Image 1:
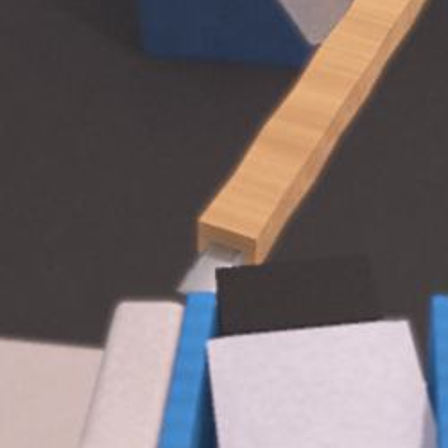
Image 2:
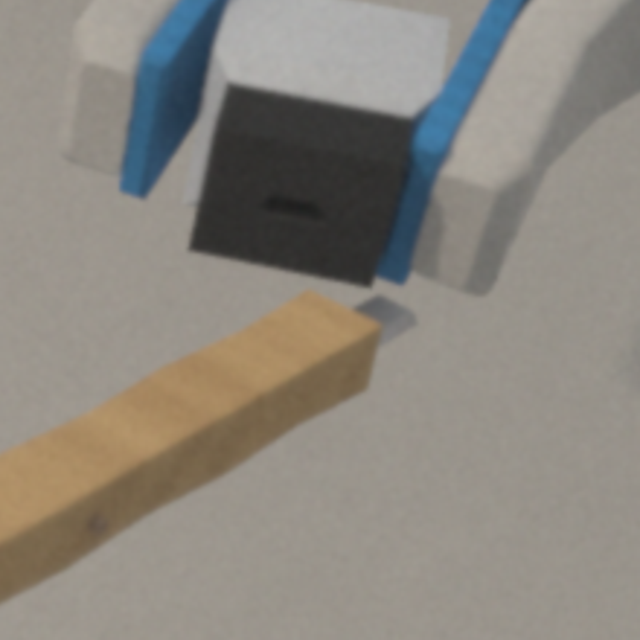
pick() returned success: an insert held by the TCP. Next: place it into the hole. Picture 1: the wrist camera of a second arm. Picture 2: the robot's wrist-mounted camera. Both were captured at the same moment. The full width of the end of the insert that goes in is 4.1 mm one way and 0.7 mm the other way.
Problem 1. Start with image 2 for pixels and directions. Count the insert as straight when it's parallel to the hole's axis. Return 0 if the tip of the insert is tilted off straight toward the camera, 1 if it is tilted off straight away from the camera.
1
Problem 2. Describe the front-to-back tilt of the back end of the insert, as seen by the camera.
Leaning toward the camera
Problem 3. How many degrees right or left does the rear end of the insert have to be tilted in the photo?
30.7° right.
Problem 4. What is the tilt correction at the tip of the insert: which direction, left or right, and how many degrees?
Left, 30.7°
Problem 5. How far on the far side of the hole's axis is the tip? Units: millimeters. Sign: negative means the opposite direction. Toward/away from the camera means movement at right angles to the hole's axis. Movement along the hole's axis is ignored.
+4
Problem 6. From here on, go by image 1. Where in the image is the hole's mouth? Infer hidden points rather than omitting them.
[291, 299]
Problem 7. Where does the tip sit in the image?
[196, 294]
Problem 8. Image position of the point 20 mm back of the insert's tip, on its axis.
[283, 162]
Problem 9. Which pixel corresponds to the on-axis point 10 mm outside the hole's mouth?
[276, 222]
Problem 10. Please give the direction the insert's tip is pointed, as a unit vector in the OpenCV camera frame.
[-0.33, 0.64, -0.69]
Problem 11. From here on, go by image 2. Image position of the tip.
[394, 307]
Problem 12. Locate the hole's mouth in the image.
[293, 209]
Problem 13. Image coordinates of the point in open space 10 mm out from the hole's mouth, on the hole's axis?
[278, 280]
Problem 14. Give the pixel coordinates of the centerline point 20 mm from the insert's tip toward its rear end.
[210, 411]
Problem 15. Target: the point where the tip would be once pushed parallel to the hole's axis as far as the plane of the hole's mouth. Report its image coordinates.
[399, 273]
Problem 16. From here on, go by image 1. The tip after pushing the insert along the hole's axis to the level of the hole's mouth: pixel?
[200, 333]
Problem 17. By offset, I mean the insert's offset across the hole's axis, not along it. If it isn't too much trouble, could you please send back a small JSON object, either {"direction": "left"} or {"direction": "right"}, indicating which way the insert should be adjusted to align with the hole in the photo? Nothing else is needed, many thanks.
{"direction": "right"}
